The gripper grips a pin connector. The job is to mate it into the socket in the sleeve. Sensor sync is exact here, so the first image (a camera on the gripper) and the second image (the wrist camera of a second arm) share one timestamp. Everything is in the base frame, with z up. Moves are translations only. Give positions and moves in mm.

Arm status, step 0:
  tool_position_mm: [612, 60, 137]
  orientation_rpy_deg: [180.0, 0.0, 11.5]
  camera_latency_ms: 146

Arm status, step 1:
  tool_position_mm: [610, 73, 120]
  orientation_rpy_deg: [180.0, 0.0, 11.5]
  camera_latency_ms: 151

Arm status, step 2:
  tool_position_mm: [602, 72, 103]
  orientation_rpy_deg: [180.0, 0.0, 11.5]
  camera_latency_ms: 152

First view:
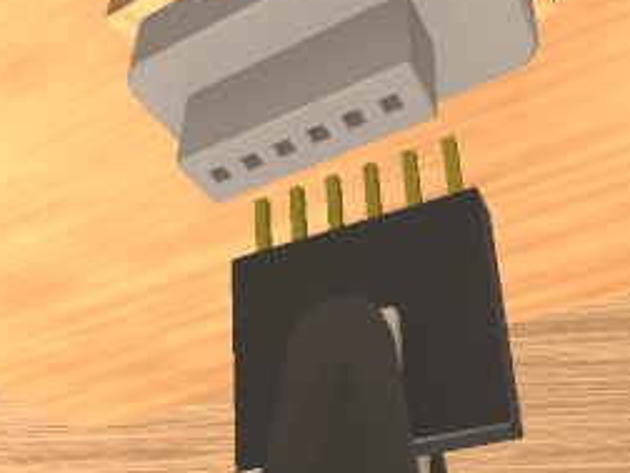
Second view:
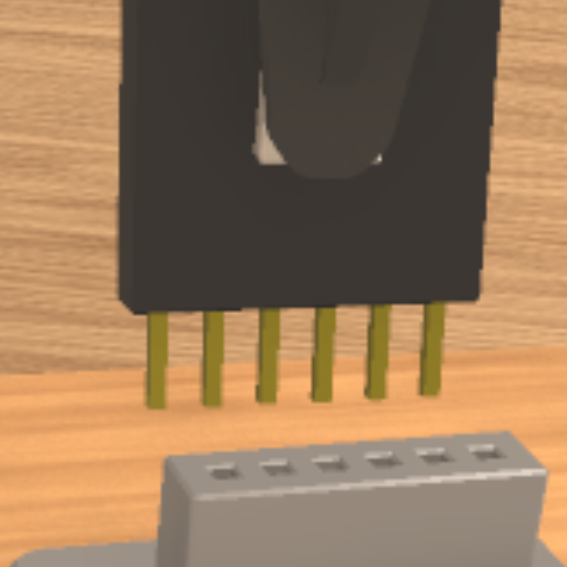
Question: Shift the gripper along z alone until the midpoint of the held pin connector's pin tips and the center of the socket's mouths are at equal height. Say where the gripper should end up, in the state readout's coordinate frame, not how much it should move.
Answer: [602, 72, 98]
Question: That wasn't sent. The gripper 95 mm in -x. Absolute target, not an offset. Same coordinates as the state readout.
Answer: [507, 72, 103]
